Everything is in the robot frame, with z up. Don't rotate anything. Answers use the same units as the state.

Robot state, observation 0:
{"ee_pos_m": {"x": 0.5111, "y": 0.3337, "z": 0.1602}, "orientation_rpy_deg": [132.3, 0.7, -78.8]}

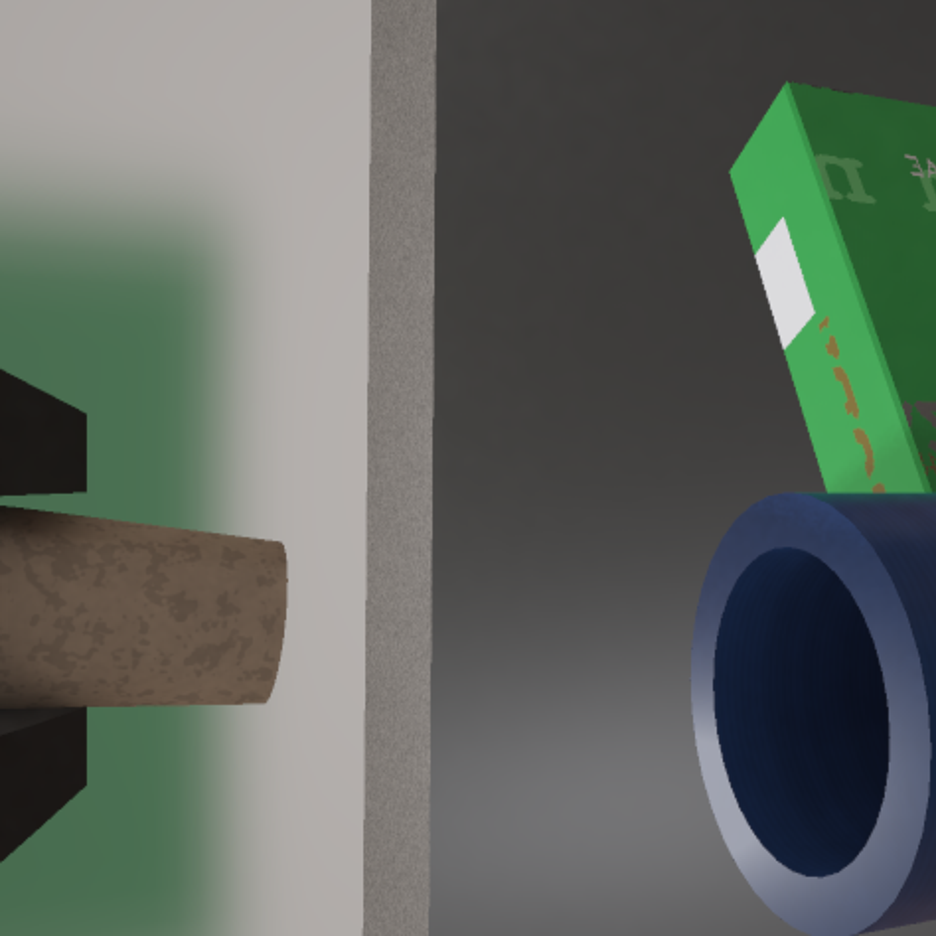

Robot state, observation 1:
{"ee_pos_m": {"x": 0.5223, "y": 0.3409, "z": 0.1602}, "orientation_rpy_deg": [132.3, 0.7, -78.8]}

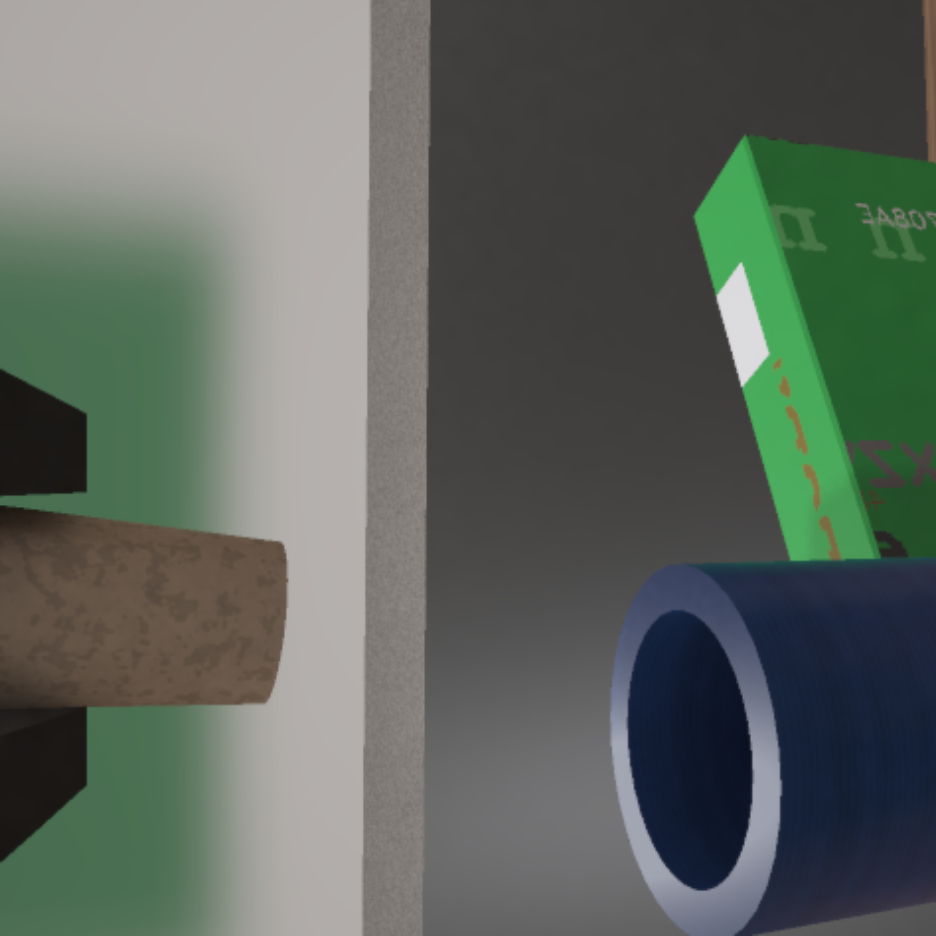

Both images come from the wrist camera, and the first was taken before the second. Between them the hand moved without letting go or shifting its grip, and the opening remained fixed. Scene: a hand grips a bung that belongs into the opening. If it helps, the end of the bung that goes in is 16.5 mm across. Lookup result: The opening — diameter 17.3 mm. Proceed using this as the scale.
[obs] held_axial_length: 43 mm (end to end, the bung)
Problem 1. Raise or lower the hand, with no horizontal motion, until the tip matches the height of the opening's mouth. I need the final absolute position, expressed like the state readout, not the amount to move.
{"x": 0.5223, "y": 0.3409, "z": 0.1405}
